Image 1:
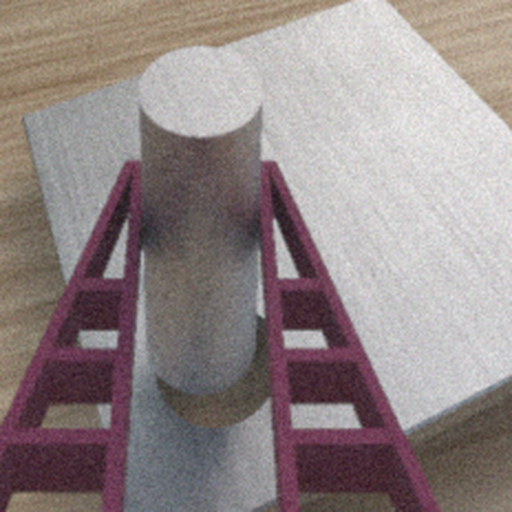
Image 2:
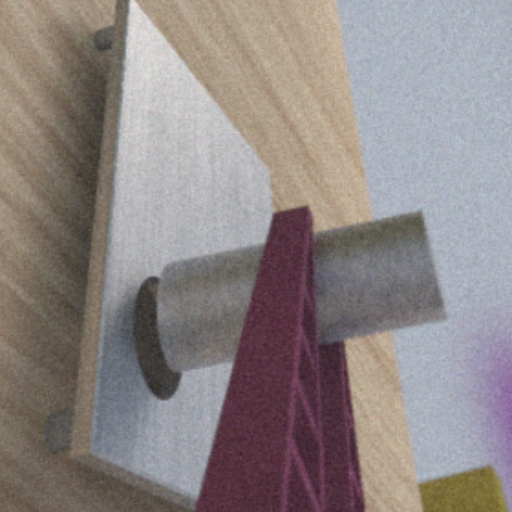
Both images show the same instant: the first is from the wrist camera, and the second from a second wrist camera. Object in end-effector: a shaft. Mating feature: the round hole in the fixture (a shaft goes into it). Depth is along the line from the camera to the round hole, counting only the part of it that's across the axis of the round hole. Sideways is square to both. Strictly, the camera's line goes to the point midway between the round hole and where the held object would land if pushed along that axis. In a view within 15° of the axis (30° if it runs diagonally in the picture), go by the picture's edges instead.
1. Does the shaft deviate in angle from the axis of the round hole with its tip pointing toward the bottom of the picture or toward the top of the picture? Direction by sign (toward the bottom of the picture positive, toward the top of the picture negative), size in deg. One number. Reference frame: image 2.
-4

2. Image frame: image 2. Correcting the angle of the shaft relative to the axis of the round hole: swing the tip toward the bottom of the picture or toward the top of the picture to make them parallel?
down

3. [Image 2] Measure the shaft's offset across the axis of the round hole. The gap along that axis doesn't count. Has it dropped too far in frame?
No

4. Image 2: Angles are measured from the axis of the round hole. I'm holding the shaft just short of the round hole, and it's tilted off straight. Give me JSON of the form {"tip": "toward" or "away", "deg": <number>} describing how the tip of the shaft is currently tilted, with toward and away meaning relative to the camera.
{"tip": "toward", "deg": 5}

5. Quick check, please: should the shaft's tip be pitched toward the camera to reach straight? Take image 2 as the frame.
No
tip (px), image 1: (200, 337)
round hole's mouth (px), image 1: (217, 360)
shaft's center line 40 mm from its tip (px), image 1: (200, 118)
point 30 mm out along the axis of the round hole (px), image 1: (194, 204)
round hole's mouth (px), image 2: (159, 335)
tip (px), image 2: (174, 315)
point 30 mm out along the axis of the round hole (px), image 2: (325, 286)
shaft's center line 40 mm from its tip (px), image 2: (405, 268)
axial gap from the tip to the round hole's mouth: 3.5 mm
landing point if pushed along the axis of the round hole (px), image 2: (155, 321)
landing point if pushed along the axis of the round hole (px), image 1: (203, 353)
